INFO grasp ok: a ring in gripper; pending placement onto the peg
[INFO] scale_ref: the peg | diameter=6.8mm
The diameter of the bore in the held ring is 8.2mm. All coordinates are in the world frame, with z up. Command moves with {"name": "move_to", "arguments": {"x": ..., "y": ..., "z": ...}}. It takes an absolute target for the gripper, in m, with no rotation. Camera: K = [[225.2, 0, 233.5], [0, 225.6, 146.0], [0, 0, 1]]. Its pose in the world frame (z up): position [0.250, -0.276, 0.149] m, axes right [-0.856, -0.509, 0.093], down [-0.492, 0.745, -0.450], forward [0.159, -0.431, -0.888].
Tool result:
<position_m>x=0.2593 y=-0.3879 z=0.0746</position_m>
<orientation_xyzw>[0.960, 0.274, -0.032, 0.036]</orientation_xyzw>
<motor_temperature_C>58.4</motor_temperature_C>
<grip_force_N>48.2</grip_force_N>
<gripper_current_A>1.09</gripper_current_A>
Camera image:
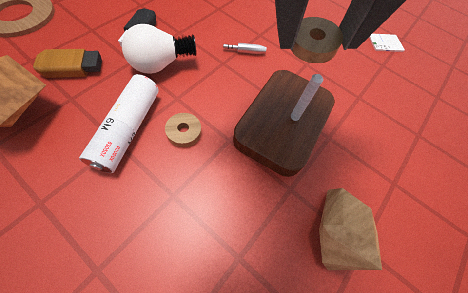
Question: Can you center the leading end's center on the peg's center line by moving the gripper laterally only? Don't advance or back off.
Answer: {"name": "move_to", "arguments": {"x": 0.2484, "y": -0.3855, "z": 0.0746}}
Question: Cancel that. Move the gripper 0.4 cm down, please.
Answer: {"name": "move_to", "arguments": {"x": 0.2593, "y": -0.3879, "z": 0.0706}}
